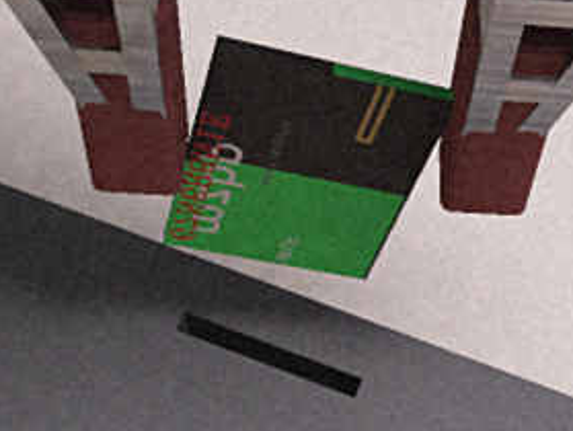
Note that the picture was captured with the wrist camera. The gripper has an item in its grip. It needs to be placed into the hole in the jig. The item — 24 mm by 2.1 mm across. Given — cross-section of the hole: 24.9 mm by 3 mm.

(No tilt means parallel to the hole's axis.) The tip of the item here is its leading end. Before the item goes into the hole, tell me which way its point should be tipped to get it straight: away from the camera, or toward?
Away
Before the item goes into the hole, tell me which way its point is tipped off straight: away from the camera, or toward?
Toward
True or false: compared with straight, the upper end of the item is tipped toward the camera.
False
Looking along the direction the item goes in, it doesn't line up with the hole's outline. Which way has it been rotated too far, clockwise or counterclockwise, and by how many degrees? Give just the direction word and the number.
counterclockwise 21
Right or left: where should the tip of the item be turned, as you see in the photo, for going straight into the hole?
right
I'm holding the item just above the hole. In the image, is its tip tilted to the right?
No
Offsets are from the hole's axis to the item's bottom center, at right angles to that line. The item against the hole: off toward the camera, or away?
away
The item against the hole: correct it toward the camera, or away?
toward the camera
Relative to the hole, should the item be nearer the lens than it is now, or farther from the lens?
Nearer
